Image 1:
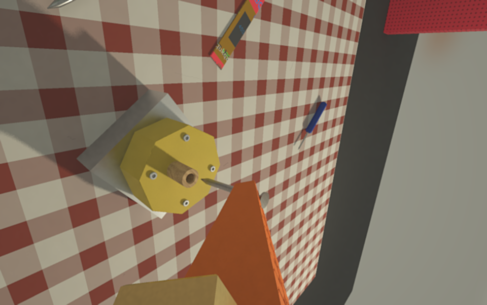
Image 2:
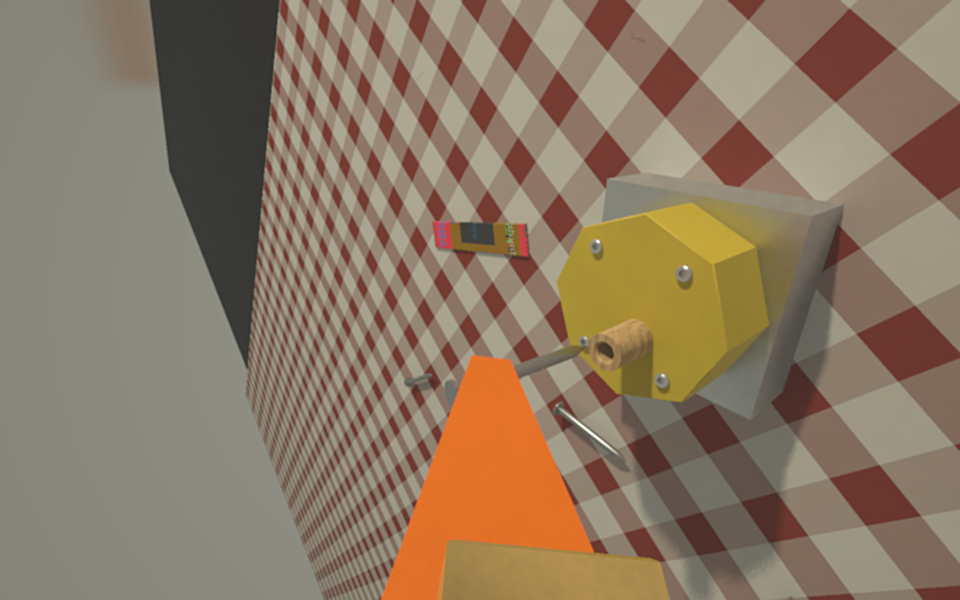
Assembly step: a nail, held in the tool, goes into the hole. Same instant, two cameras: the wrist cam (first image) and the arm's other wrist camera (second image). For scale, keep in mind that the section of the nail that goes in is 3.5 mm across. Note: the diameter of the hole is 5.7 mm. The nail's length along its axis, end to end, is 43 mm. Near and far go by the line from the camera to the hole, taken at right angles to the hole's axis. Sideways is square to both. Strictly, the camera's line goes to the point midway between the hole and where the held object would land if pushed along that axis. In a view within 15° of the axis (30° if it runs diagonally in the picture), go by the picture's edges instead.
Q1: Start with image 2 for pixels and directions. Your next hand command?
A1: Swing the nail's rear end 3° down in the image and 6° toward the camera, pivoting on its tip. Shift the nail 3.7 mm down in the image. Then guide it straight in.
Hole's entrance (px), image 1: [190, 178]
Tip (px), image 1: [201, 179]
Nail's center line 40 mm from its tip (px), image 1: [259, 198]
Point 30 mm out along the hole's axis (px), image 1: [227, 199]
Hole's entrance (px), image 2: [604, 352]
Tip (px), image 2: [586, 346]
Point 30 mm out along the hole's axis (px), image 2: [527, 390]
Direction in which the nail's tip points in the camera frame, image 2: [0.84, -0.22, 0.49]
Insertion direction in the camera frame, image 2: [0.77, -0.24, 0.59]
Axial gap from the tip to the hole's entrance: 4.5 mm
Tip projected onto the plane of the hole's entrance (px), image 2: [596, 341]
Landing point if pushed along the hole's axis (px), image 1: [196, 176]

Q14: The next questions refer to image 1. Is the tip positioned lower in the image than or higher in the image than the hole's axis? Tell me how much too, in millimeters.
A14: Higher, 2.5 mm

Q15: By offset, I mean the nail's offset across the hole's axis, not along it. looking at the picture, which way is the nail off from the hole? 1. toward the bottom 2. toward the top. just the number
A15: 2
